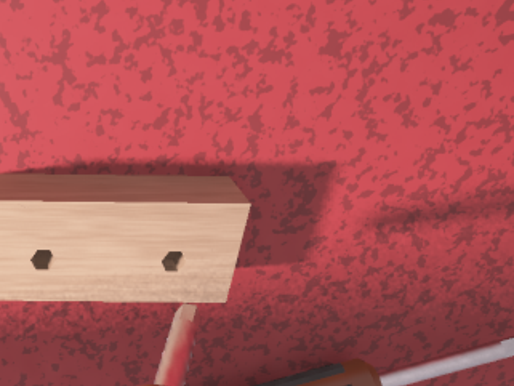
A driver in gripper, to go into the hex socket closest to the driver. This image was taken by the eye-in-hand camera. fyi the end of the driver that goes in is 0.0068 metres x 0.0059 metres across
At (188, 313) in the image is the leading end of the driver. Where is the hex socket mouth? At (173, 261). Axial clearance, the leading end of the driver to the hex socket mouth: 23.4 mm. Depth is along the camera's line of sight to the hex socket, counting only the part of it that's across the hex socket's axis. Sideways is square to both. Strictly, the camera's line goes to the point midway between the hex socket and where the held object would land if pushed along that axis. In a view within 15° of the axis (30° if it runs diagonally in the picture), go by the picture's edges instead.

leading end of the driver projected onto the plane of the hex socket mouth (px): (170, 273)
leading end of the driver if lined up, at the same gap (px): (192, 300)
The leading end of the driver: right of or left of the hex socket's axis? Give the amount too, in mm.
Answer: left, 2 mm
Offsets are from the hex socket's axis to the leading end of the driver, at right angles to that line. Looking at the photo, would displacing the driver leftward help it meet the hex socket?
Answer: No
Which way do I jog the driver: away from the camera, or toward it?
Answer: toward
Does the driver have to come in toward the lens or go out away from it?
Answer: in
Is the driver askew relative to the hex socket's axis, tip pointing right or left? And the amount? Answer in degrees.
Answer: right, 16.4 deg
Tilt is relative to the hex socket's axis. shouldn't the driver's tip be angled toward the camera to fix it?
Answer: yes
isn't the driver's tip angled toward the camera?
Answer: no
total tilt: 20.3 deg
